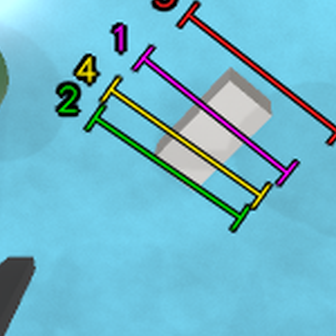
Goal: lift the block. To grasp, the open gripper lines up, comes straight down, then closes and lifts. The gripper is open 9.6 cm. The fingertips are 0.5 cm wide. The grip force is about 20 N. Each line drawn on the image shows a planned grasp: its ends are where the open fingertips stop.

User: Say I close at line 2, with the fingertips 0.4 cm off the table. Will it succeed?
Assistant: No
